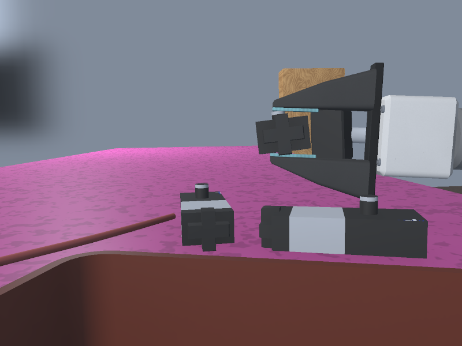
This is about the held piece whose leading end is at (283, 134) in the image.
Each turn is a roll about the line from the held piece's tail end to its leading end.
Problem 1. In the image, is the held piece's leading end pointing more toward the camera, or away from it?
toward
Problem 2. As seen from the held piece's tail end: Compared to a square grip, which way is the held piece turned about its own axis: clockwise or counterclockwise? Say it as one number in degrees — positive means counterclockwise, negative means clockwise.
-9
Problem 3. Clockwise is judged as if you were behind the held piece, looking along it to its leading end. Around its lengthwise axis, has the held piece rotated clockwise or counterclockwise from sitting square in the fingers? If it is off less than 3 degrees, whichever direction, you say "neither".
clockwise
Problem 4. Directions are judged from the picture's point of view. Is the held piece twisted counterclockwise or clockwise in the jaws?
counterclockwise
